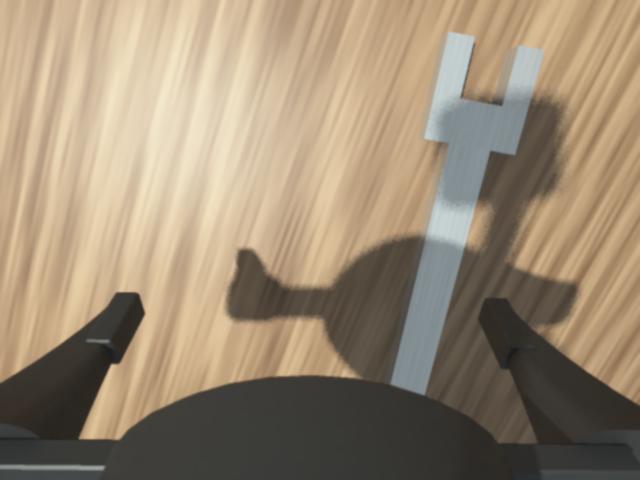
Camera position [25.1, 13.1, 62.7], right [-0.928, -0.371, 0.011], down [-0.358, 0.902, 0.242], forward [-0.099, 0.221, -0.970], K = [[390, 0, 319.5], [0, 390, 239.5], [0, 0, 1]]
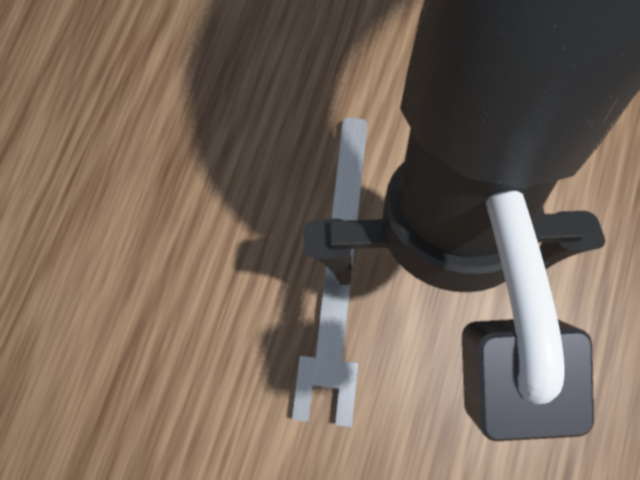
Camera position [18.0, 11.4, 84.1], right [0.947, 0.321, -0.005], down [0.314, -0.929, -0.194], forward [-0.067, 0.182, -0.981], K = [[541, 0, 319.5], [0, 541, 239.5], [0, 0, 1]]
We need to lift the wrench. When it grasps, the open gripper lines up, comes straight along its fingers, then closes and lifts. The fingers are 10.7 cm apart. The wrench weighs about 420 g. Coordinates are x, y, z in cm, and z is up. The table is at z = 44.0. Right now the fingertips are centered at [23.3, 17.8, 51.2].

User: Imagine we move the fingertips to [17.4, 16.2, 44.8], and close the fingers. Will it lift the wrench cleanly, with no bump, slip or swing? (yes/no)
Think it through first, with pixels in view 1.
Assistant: Open fingertips: [328, 263] and [549, 267]
Their height above the table: 0.8 cm
Way in: clear.
The fingers overlap it by 0.5 cm from their tips.
Width at the pads: 1.9 cm
Once gripped, the pads press on it about 10° from head-on.
Weight: about 420 g
Center of mass: [434, 269]
The pads can hold that.
Answer: yes
